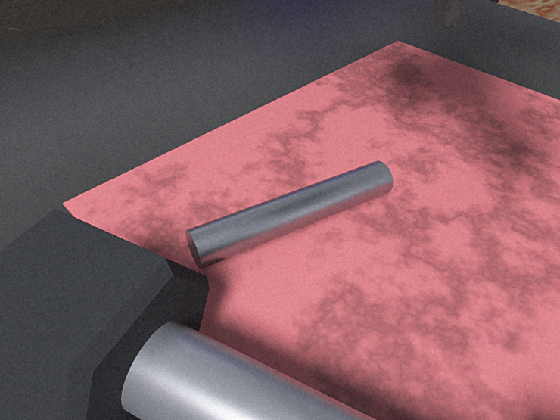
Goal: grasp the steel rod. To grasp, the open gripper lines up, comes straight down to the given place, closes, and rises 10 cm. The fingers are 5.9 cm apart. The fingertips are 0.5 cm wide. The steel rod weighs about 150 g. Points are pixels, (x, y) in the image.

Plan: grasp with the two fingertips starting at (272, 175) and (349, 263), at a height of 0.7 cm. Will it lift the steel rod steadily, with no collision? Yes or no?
Yes
